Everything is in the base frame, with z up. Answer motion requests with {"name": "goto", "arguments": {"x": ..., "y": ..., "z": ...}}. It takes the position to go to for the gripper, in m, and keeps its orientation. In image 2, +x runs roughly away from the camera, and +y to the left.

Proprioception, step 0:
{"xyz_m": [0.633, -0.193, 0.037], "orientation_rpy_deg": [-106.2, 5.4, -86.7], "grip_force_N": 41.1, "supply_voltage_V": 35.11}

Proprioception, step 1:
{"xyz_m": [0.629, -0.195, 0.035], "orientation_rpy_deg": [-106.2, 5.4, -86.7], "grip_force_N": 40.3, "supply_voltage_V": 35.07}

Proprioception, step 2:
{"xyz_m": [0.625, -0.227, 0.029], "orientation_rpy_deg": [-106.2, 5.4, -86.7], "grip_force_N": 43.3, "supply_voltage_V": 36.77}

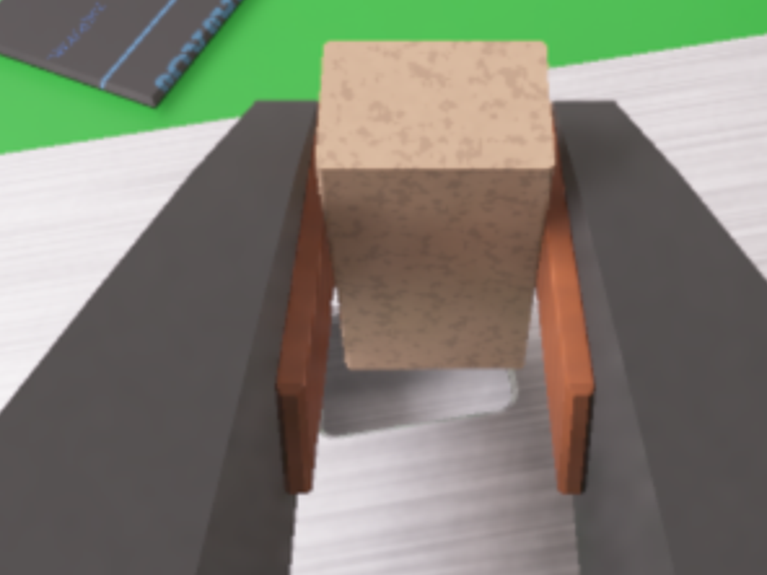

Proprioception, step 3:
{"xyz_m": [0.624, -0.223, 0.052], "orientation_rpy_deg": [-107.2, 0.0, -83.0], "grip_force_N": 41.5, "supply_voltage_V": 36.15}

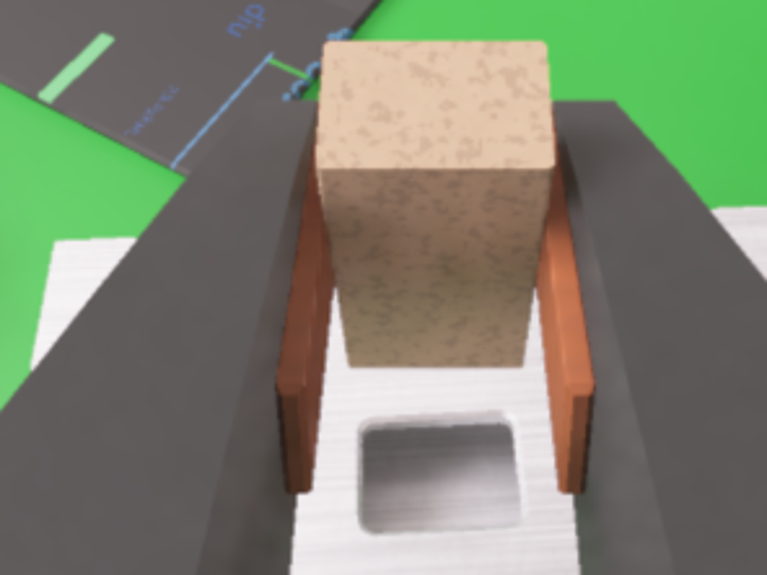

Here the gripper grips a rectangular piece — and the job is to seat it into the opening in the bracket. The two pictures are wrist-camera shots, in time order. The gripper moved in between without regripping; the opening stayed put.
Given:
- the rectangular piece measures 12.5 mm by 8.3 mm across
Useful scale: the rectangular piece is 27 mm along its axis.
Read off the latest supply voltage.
36.15 V

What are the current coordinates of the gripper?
[0.624, -0.223, 0.052]

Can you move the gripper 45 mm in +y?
{"name": "goto", "arguments": {"x": 0.624, "y": -0.178, "z": 0.052}}

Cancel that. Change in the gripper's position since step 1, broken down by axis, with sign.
[-0.005, -0.028, 0.017]
